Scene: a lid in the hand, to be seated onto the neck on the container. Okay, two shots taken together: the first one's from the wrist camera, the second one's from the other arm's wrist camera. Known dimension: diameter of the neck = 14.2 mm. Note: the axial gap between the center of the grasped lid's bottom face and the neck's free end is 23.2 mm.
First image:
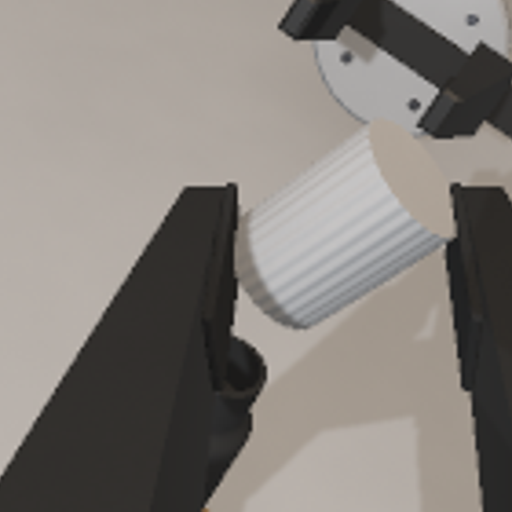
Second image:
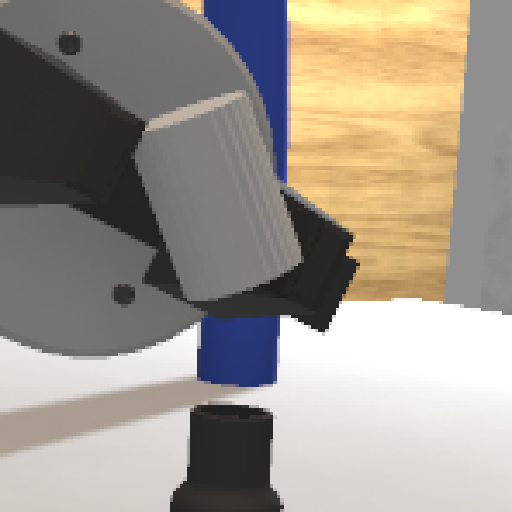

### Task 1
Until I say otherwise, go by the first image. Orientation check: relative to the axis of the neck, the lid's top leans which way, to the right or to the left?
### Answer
right
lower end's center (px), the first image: x=276, y=271
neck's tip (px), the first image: x=229, y=364
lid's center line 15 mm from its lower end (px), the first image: x=346, y=224
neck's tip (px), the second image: x=232, y=411
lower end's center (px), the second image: x=244, y=276
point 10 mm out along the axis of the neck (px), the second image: x=236, y=353
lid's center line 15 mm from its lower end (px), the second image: x=214, y=192
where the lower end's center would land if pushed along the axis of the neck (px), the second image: x=235, y=412
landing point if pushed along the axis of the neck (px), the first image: x=230, y=357

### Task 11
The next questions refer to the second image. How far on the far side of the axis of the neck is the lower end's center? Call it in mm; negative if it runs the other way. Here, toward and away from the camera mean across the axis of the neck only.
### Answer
-1.3
